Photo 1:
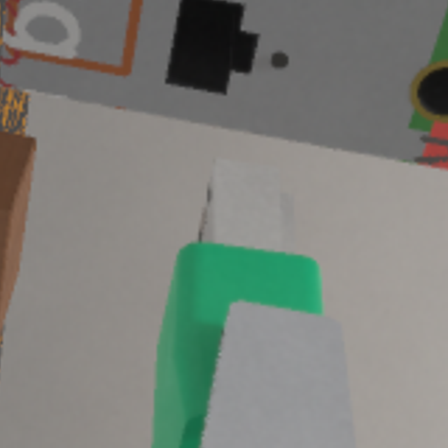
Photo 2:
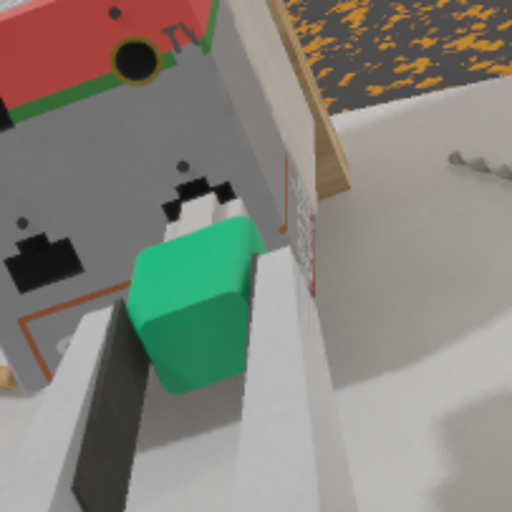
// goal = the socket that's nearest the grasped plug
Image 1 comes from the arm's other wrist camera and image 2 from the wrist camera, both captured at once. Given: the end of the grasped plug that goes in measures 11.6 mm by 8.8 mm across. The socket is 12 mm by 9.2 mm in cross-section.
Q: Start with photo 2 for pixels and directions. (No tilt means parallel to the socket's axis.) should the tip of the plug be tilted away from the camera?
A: no

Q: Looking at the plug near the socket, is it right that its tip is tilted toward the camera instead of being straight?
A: No

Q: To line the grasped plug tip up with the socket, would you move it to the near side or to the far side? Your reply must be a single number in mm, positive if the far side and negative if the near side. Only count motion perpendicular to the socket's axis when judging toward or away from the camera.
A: 7.3

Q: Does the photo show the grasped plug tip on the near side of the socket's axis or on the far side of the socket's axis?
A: near side

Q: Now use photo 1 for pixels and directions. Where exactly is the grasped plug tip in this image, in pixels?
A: (236, 203)

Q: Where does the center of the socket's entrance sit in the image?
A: (204, 44)

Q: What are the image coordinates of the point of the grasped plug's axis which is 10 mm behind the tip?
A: (236, 271)

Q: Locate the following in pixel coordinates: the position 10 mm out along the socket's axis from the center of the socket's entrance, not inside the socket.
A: (198, 96)

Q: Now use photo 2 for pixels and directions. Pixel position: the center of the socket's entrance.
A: (203, 211)

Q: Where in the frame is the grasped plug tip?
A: (212, 230)

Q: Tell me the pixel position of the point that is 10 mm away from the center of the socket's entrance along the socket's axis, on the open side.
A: (198, 239)

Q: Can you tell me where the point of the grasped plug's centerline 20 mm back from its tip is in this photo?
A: (207, 290)

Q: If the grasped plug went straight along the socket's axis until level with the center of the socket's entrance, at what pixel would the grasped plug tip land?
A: (219, 171)

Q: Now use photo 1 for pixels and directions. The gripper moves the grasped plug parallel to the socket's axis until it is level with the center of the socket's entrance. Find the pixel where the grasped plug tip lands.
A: (244, 92)

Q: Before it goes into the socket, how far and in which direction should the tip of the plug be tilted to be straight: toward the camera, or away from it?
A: 3° away from the camera

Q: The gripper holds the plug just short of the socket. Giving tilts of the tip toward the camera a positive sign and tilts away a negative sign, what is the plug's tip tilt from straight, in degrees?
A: +3°
